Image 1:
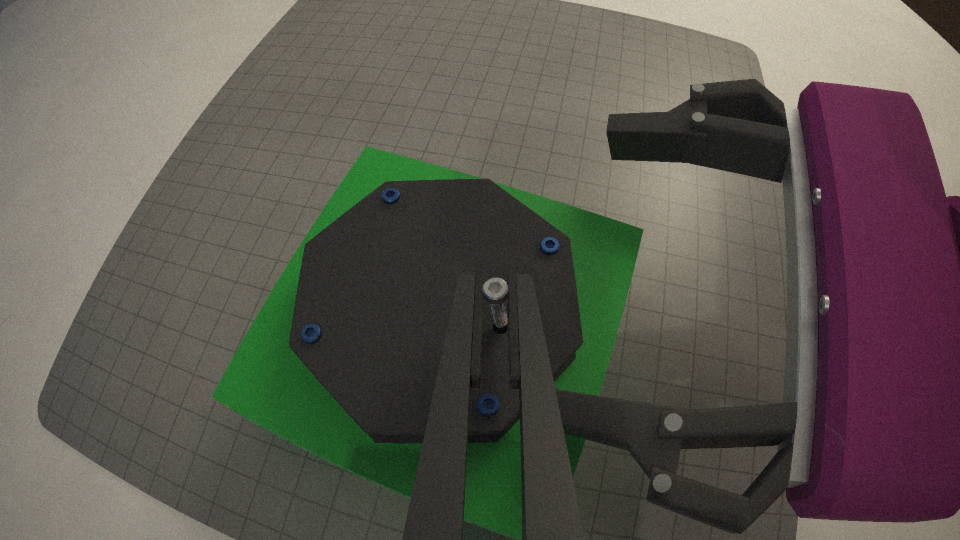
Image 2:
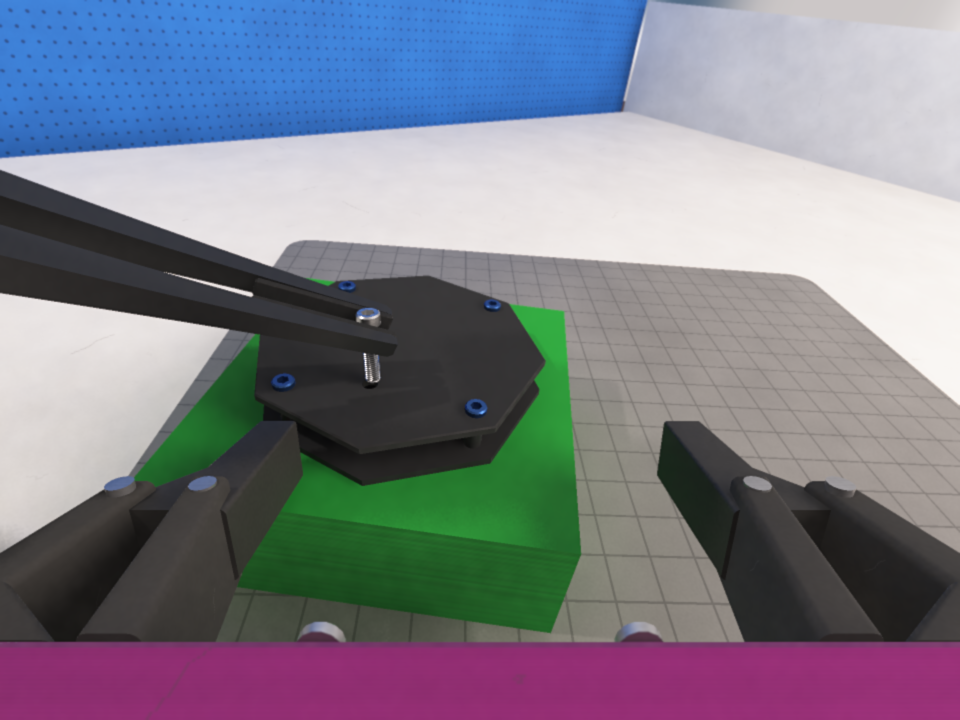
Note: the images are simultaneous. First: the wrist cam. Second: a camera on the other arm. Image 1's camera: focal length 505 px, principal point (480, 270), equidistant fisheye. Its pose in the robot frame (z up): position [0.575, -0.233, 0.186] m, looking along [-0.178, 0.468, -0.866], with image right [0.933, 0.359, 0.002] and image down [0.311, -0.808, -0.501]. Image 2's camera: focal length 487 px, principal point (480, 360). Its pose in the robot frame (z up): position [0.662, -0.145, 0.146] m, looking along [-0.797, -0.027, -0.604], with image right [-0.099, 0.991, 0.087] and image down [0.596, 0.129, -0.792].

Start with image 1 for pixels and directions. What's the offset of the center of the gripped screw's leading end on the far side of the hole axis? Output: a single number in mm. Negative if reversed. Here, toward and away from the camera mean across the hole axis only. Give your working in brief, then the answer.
Image 1: tip at (500, 321), hole at (500, 326)
Image 2: tip at (373, 379), hole at (370, 383)
Let g be the gap along the axis, d the offset away from image 1's camera, and s the offset to the right in image 1
s ≈ -0.1 mm
In image 1 it looks 1.5 mm out along the axis: 0.4 g + 0.92 d = 1.5
In image 2 it looks 1.3 mm out along the axis: 0.76 g - 0.03 d - 0.64 s = 1.3
Solving: g = 1.7 mm, d = 0.9 mm
Answer: 0.9
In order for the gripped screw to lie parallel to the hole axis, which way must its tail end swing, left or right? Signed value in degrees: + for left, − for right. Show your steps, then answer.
Tip at (500, 321)
20 mm back along its center line: (495, 288)
If it were straight, that would be at (503, 287)
The difference has a component of 8.4 px left
At about 4.11 px/mm, that's 8.4 / 4.11 = 2.0 mm
Its tail end leans asin(2.0 / 20) = 6° that way, so its tip points right
Answer: -6
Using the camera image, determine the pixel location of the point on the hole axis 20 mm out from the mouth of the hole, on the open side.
(503, 294)
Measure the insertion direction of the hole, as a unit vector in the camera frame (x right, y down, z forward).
[0.00, 0.50, 0.87]
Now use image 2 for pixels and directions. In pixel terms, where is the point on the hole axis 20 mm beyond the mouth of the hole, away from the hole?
(366, 324)
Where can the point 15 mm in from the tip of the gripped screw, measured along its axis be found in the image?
(369, 331)
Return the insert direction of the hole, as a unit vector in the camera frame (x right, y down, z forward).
[-0.09, 0.79, 0.60]
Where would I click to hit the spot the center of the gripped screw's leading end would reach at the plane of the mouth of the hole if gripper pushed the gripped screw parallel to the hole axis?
(373, 383)
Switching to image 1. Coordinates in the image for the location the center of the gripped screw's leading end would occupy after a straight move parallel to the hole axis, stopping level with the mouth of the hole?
(500, 323)
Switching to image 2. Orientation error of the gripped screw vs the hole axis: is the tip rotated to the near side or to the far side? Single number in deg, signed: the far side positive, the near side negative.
-6
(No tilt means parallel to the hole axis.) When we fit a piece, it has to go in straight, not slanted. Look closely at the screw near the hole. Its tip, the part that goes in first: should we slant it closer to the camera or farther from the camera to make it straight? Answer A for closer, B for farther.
B
